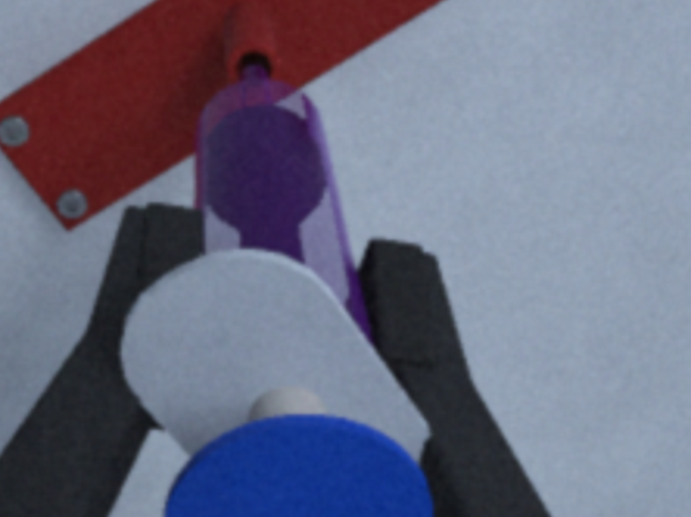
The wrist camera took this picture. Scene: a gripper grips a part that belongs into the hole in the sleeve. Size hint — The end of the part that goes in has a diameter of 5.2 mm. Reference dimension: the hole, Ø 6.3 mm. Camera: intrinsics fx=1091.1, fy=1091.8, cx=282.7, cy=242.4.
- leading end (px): [254, 76]
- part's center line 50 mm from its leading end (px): [268, 222]
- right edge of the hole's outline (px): [272, 66]
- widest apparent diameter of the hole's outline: 37 px
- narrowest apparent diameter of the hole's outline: 35 px
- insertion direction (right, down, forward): [-0.07, -0.45, 0.89]
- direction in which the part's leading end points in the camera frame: [-0.06, -0.50, 0.86]
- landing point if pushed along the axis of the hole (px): [253, 69]

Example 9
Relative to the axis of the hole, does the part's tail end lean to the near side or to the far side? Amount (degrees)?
far side, 3.4°

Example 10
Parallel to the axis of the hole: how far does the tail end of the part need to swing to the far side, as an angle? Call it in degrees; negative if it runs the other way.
-3.4
